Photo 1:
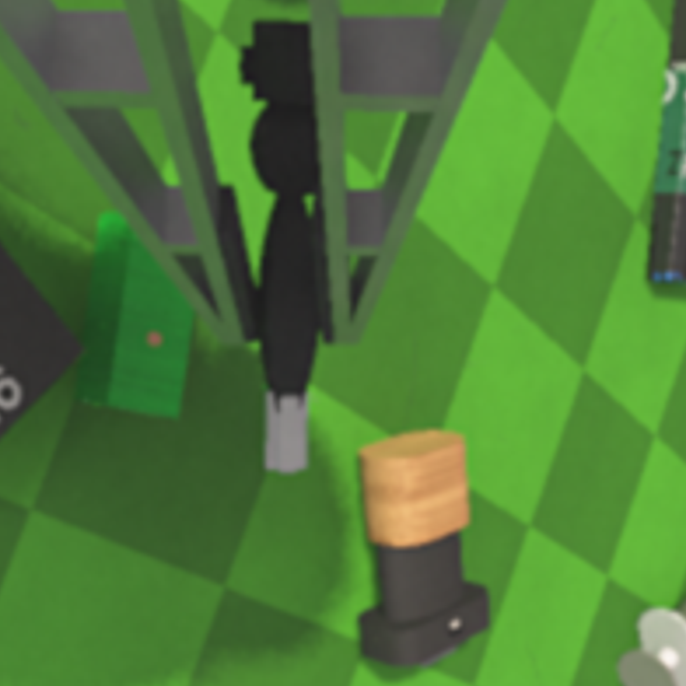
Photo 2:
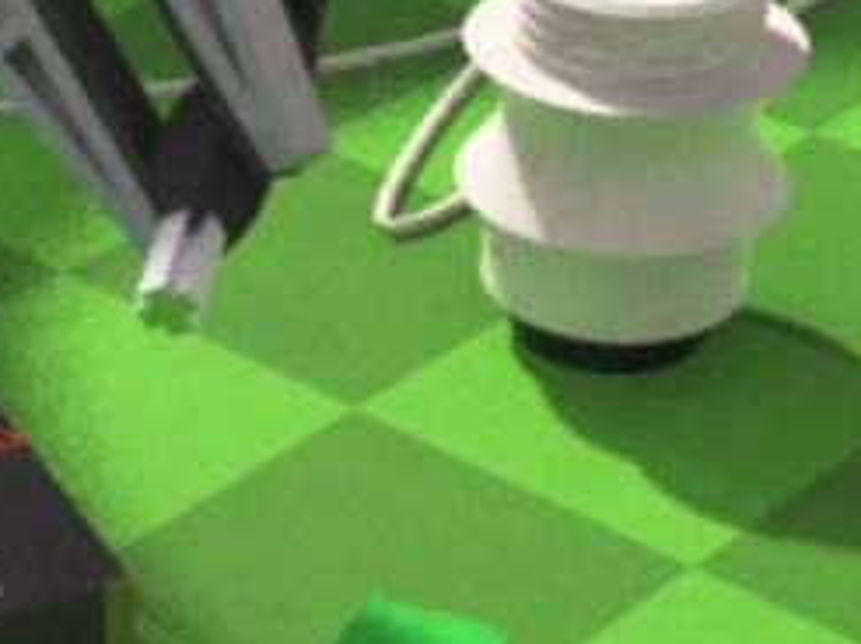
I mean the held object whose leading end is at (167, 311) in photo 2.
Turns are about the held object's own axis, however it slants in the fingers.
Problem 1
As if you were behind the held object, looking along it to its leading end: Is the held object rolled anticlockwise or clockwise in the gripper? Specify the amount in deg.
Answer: 16° anticlockwise
